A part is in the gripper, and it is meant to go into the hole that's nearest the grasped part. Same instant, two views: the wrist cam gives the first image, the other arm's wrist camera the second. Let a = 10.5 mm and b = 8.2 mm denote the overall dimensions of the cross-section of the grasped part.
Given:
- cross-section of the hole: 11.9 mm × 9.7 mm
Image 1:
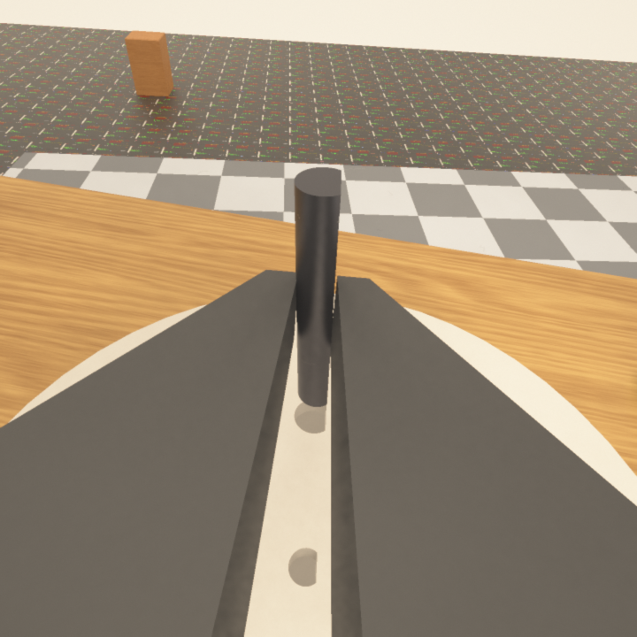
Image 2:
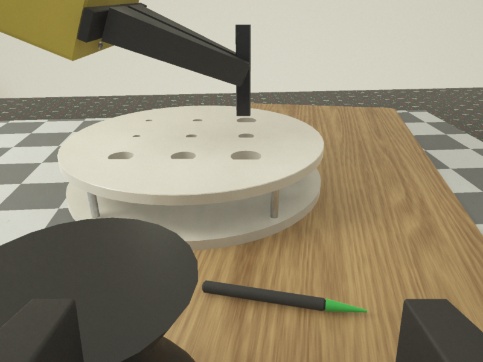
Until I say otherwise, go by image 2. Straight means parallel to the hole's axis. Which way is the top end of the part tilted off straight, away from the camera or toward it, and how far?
Away from the camera, 2.2 degrees
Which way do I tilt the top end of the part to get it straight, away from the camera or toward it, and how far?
Toward the camera, 2.2 degrees
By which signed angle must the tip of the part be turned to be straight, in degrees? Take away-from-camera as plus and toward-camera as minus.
+2.2°
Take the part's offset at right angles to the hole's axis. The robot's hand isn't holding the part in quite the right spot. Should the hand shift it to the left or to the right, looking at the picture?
It should shift it to the right.
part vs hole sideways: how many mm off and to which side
2.0 mm, left
